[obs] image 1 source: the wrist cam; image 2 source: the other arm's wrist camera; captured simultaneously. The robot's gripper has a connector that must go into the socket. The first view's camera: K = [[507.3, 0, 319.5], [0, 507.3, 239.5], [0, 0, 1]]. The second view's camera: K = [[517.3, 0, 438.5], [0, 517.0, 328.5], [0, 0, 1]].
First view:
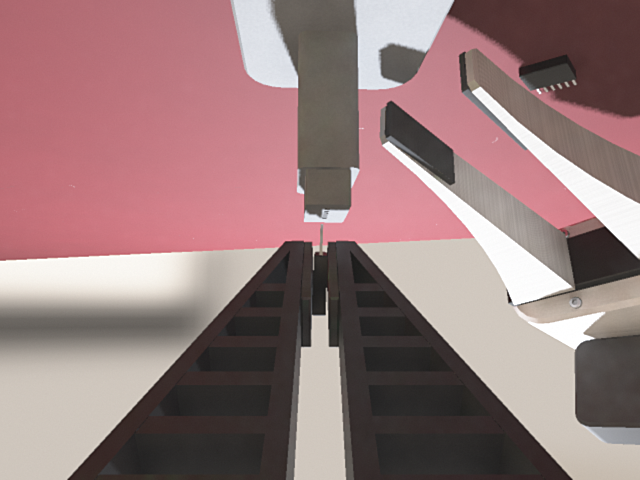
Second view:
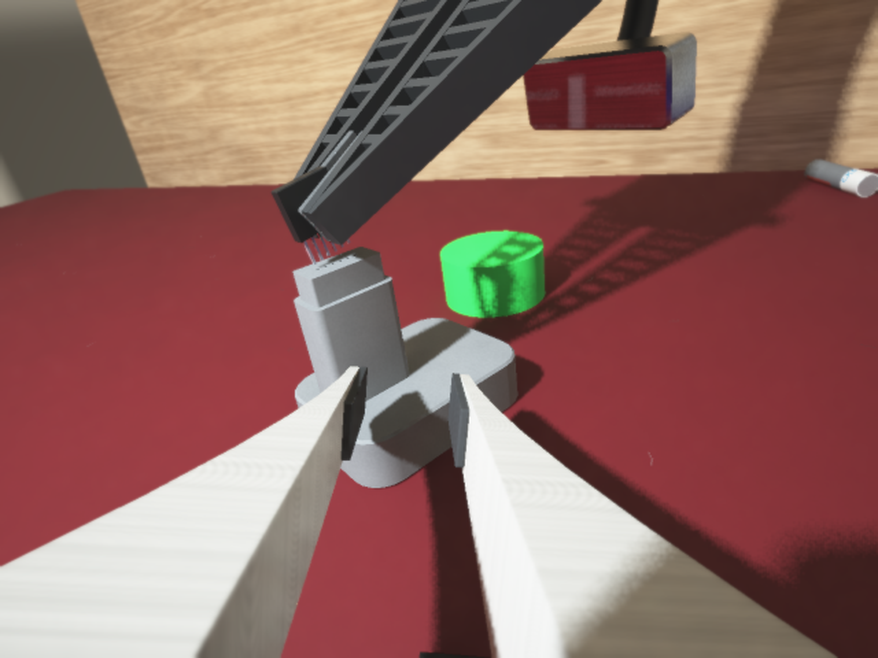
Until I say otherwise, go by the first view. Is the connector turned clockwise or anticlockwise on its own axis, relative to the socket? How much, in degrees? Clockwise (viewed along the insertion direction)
Anticlockwise, 3 deg
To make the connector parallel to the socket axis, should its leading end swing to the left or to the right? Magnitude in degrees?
Left, 2 deg
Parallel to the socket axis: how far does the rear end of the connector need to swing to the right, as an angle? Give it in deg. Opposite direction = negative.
2
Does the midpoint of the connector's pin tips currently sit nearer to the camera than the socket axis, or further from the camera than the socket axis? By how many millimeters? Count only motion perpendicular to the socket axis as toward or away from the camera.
Further, 0.3 mm
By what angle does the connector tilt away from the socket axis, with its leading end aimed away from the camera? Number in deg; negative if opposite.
-11
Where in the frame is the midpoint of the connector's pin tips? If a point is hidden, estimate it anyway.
[321, 224]
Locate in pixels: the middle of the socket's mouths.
[325, 214]
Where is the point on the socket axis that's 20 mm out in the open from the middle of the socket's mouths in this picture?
[326, 289]
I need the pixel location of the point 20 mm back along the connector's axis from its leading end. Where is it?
[319, 299]
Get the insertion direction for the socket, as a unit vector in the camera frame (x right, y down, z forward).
[0.00, -0.99, 0.14]
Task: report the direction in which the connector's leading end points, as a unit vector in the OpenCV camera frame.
[0.03, -1.00, -0.04]
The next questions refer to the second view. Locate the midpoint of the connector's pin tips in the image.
[332, 253]
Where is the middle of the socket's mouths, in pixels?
[337, 261]
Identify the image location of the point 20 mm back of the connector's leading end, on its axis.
[303, 189]
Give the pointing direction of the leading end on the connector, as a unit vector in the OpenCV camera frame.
[0.28, 0.80, 0.54]
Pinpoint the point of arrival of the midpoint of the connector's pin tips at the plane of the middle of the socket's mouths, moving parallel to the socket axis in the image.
[334, 261]
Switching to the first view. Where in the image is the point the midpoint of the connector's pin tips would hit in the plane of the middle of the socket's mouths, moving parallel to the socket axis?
[321, 214]
